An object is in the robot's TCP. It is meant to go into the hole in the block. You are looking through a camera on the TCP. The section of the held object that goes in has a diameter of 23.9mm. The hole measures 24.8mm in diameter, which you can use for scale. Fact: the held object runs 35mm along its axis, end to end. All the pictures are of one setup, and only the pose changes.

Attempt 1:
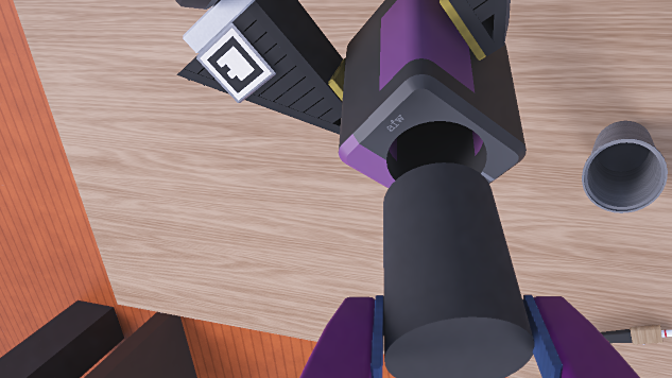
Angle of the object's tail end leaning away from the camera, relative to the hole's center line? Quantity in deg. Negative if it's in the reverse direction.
-1

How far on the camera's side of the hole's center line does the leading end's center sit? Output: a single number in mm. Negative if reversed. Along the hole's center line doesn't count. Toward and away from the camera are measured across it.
+12
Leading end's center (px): (437, 203)
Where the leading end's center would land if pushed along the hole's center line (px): (432, 122)
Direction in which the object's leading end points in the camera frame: [-0.05, -0.80, 0.60]

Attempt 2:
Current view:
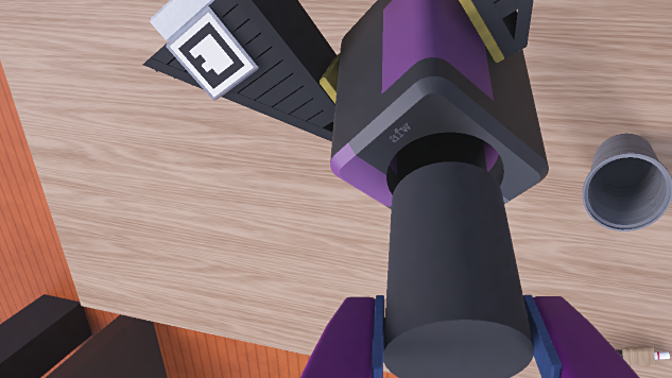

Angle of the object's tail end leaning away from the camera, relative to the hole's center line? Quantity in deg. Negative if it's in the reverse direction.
0

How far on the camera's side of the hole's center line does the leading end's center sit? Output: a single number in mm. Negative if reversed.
0
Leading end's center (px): (446, 201)
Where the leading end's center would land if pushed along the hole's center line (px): (444, 177)
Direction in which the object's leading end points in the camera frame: [0.01, -0.81, 0.58]

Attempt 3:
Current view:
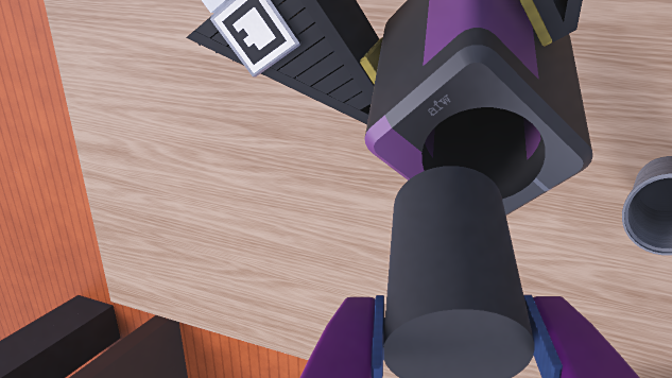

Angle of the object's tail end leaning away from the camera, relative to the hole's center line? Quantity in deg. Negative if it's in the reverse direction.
-2

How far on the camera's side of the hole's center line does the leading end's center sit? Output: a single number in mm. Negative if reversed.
-7
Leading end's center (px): (447, 208)
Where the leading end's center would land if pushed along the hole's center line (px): (448, 185)
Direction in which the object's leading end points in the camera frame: [0.02, -0.76, 0.65]

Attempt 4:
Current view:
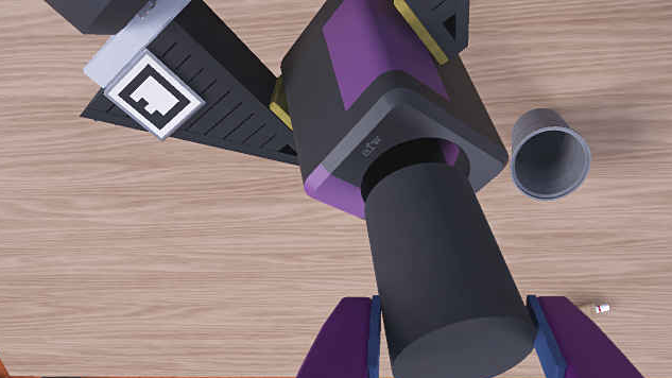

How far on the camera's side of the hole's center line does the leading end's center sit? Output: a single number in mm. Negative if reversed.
+4
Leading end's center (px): (418, 203)
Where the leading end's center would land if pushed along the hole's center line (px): (406, 170)
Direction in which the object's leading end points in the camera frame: [-0.19, -0.80, 0.57]

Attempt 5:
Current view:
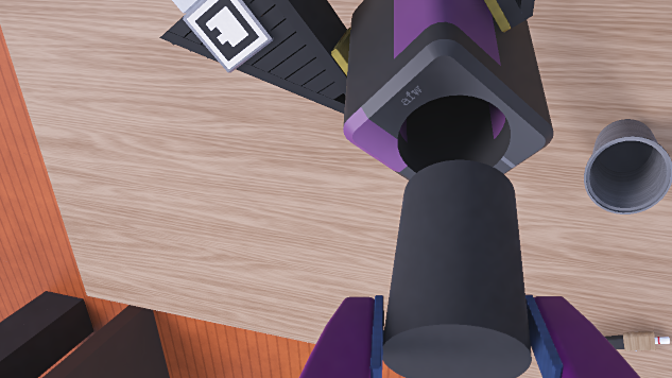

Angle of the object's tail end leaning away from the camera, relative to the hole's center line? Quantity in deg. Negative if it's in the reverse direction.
+2

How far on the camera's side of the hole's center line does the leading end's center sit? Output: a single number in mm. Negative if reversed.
0
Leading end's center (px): (458, 198)
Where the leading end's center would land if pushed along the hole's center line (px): (453, 141)
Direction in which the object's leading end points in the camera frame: [0.09, -0.84, 0.54]

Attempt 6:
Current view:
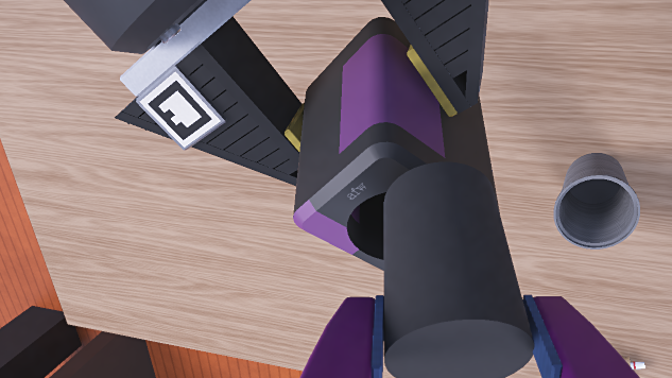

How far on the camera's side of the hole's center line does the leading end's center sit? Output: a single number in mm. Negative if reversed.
+11
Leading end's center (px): (438, 202)
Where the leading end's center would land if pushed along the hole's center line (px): (437, 192)
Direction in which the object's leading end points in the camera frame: [-0.04, -0.81, 0.58]

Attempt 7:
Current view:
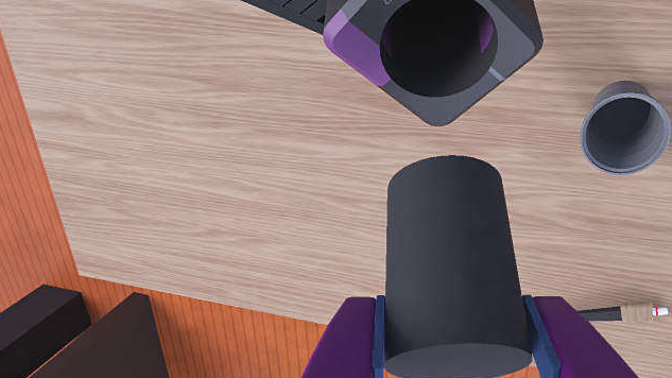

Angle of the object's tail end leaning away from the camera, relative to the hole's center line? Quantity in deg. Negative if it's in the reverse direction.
+12

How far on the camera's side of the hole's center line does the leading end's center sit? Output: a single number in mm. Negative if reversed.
-11
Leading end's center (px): (444, 188)
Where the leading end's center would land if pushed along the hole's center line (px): (437, 94)
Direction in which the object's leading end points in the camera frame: [-0.02, -0.91, 0.41]
